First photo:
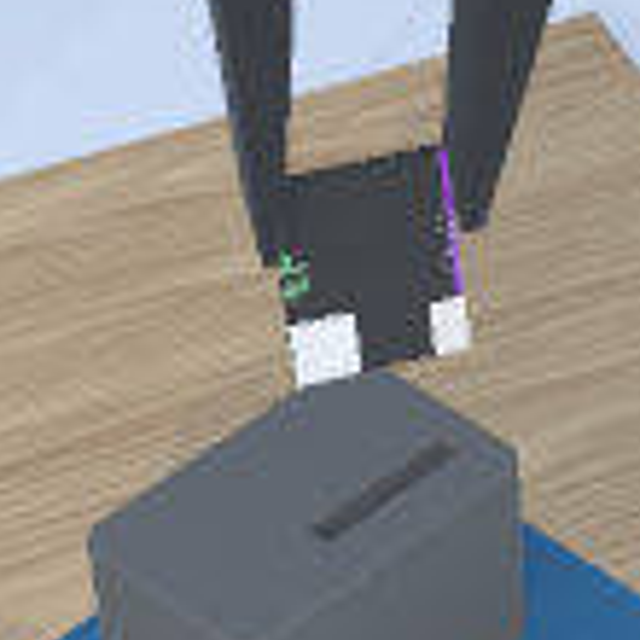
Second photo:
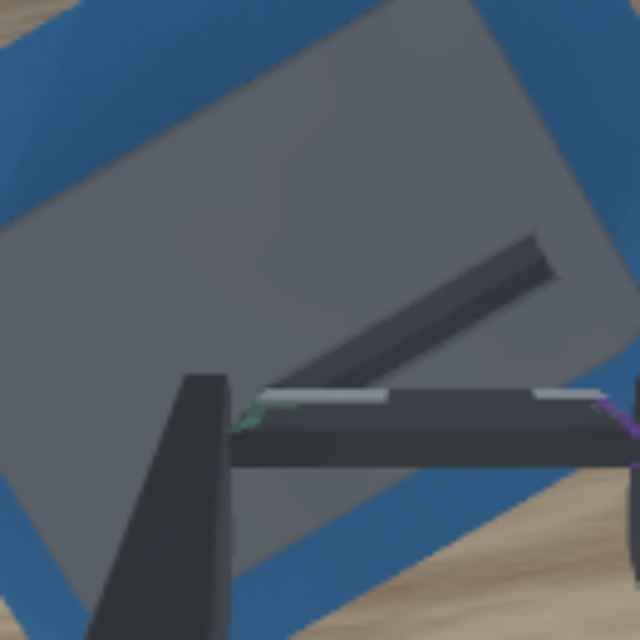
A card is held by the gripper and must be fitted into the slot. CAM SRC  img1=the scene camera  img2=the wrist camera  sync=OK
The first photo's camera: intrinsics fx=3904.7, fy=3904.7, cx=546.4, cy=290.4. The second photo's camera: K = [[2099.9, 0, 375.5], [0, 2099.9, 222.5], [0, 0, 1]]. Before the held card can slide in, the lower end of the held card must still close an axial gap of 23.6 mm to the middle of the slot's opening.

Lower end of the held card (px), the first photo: [382, 363]
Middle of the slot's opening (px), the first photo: [384, 487]
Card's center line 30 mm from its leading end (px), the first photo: [356, 177]
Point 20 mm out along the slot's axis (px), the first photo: [376, 378]
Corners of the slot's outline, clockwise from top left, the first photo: [306, 527], [440, 435], [460, 448], [326, 541]
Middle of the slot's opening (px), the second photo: [410, 333]
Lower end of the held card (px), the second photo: [431, 403]
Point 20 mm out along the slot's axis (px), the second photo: [419, 374]
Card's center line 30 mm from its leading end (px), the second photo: [435, 446]
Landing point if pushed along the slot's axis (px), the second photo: [419, 351]
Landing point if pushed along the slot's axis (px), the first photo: [392, 493]

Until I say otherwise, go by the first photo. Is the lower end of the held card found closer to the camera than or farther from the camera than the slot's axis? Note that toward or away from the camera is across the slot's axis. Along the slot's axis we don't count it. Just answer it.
Closer

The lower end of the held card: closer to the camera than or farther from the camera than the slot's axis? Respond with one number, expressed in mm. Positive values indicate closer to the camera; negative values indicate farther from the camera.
1.3

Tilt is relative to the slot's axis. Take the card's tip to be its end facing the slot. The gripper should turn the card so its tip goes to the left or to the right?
So the tip goes to the left.

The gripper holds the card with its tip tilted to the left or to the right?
The tip is tilted to the right.

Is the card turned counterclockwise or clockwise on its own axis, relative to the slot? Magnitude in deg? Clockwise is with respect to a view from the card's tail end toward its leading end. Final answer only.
Clockwise, 30 degrees

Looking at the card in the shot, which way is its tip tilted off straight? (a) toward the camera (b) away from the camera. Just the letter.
a
